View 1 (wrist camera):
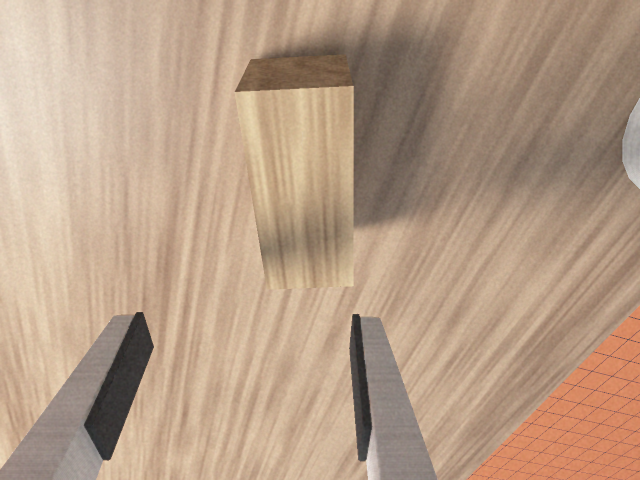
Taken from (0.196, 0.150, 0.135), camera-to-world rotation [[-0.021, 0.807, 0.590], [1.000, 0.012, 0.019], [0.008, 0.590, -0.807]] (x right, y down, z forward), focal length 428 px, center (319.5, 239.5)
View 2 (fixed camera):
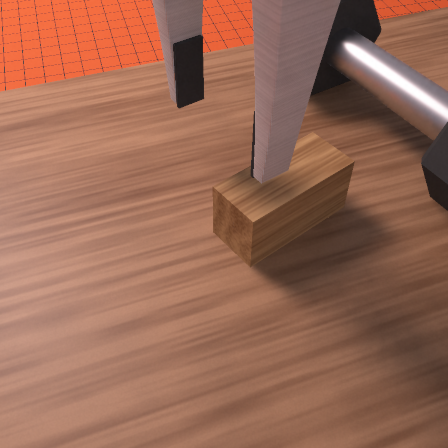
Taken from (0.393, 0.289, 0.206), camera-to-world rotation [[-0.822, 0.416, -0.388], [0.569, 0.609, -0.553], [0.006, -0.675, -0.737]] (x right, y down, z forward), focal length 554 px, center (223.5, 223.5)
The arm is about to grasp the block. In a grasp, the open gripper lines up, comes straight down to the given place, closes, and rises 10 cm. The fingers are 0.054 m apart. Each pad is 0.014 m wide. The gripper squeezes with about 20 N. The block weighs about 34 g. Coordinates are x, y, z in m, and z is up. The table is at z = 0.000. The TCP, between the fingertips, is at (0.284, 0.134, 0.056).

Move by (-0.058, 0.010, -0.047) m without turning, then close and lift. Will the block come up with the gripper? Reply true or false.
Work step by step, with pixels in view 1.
Open fingertips: (194, 57) and (388, 61)
Their height above the table: 0.009 m
Way in: clear.
The fingers overlap it by 0.023 m from their tips.
Width at the pads: 0.028 m
Once gripped, the pads press on it head-on.
Weight: about 34 g
Center of mass: (304, 177), 0.031 m horizontally from the middle of where it's gripped
The pads can hold that.
Answer: true
